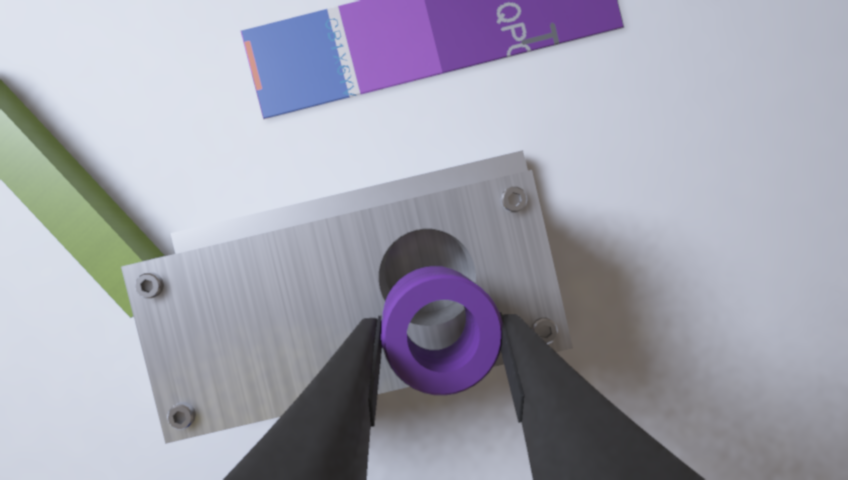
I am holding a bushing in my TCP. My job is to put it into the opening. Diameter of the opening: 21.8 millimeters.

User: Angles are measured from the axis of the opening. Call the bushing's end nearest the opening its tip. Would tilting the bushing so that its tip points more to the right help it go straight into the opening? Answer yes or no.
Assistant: yes

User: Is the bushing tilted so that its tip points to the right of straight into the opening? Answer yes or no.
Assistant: no

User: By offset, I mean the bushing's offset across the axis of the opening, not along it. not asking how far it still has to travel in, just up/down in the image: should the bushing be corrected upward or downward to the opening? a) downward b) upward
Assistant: b

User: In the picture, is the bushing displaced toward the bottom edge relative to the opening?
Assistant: Yes

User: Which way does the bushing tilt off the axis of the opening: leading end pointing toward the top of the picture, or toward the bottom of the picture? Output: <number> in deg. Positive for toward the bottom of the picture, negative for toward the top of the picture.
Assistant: -2

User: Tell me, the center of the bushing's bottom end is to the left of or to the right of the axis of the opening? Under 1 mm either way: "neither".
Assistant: Right

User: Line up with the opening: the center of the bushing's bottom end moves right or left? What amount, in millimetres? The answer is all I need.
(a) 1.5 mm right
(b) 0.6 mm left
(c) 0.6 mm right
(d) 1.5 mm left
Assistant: d

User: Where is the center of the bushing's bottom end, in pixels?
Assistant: (435, 318)

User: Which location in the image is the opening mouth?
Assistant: (427, 277)

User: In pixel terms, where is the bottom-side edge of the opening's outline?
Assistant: (427, 325)

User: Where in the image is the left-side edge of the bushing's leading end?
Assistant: (382, 319)

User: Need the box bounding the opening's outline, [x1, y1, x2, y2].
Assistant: [378, 228, 475, 325]

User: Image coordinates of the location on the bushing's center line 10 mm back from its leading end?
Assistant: (440, 330)

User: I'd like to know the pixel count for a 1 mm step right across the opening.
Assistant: 4.5

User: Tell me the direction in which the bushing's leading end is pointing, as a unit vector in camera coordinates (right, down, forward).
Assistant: [-0.07, -0.05, 1.00]

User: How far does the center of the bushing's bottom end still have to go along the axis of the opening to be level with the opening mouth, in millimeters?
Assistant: Hard to tell when looking along the axis: probably 0 to 12 mm. A look from the side would help.

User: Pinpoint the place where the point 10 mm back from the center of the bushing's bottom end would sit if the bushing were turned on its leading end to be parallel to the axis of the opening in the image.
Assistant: (436, 328)

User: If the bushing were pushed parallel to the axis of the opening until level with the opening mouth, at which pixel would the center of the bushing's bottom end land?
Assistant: (433, 310)

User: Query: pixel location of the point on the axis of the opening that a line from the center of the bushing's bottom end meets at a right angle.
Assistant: (427, 281)

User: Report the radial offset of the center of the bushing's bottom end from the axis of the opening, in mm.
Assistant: 7.7
